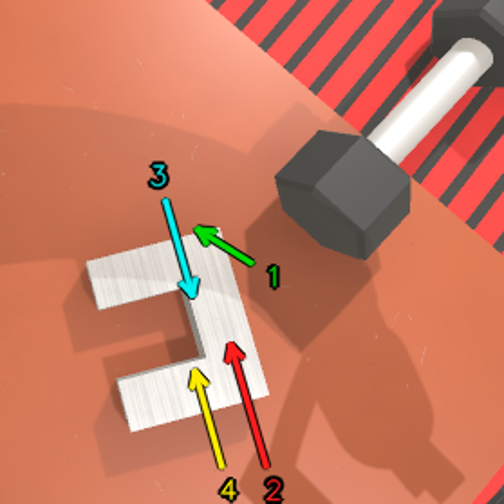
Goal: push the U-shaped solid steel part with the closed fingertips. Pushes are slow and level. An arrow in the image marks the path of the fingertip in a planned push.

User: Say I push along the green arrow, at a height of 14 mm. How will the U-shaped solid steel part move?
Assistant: It slides, and turns counterclockwise by about 15° (seen from above).

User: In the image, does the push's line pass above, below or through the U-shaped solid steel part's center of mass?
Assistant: Above it

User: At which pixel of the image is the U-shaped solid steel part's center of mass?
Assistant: (182, 325)
